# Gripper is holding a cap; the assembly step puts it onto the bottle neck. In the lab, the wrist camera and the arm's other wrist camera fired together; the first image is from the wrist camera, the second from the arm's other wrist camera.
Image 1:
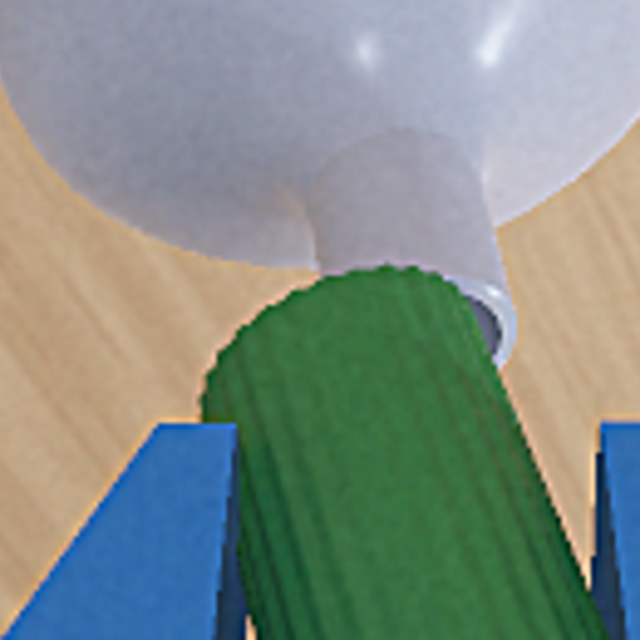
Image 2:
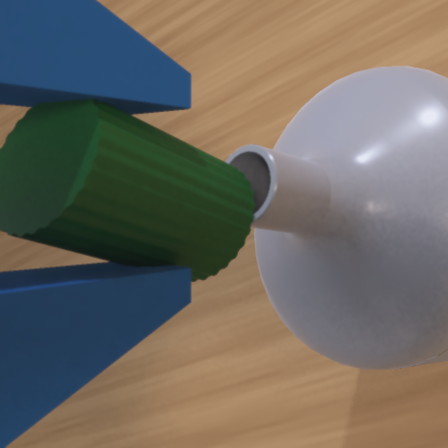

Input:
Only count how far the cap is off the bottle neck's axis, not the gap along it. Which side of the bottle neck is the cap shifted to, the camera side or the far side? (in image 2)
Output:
The far side, 2.9 mm.

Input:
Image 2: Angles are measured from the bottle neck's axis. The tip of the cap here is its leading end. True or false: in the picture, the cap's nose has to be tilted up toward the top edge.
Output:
True

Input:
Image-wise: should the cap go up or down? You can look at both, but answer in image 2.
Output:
Up

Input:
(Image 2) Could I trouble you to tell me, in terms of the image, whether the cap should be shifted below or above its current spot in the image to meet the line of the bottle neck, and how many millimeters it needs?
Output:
Above, 6.4 mm

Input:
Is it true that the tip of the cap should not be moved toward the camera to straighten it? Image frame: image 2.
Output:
No

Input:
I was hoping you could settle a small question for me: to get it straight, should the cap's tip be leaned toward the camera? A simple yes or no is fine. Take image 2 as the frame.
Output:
Yes

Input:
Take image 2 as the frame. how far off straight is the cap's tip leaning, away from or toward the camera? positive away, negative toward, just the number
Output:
+2°
